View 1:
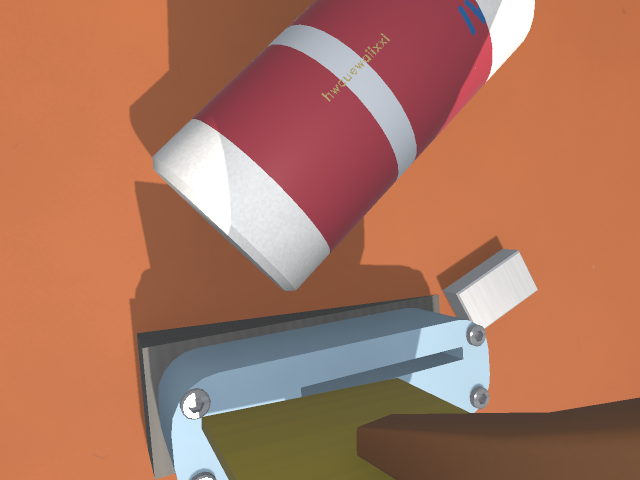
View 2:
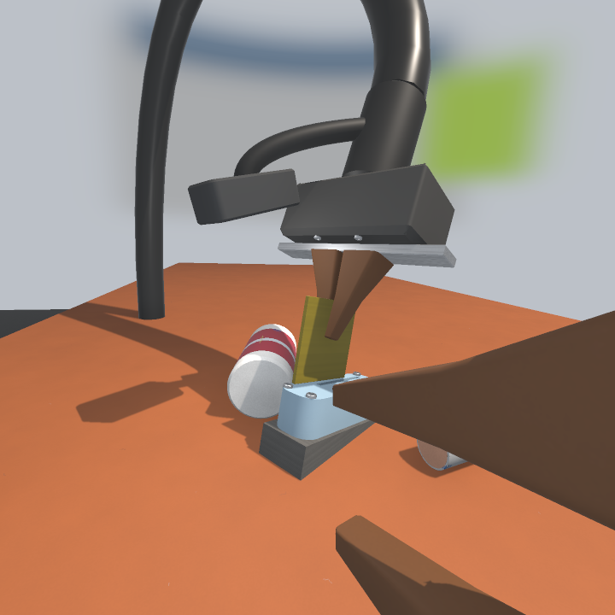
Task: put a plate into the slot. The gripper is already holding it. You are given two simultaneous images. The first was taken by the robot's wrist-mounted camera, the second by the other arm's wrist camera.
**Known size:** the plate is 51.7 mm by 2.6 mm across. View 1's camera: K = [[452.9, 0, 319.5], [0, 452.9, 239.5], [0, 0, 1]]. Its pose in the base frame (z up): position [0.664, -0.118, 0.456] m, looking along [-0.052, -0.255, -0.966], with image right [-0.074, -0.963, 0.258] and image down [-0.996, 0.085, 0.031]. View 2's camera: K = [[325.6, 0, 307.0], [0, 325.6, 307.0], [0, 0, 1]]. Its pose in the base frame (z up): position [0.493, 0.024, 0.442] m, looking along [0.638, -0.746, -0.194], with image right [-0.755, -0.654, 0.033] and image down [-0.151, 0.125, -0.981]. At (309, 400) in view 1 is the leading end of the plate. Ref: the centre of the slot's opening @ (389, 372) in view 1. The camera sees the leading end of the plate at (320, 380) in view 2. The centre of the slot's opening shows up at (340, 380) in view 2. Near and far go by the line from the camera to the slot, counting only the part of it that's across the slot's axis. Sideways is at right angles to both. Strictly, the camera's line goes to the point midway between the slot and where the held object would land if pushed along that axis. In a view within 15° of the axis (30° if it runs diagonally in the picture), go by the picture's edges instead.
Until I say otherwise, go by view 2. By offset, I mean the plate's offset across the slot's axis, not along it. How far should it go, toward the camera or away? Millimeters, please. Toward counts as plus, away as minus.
-21.7 mm
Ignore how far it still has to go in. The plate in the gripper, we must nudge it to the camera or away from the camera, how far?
Away from the camera, 21.7 mm.
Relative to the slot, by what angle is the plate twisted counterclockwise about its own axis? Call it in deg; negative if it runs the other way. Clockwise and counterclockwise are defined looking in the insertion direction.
-3
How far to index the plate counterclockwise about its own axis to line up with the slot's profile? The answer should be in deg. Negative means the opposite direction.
3
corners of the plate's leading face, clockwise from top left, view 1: (201, 416), (397, 377), (397, 387), (201, 428)
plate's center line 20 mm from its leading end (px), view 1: (350, 433)
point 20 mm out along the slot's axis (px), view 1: (439, 395)
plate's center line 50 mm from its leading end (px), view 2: (332, 307)
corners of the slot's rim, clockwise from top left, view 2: (316, 383), (356, 376), (360, 377), (320, 385)
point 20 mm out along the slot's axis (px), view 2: (344, 354)
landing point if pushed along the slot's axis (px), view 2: (319, 384)
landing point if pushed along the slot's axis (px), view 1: (304, 396)
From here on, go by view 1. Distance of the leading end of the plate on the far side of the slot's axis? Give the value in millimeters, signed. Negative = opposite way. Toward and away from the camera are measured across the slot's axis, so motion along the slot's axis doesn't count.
-19.9
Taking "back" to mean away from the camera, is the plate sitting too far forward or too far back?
too far forward
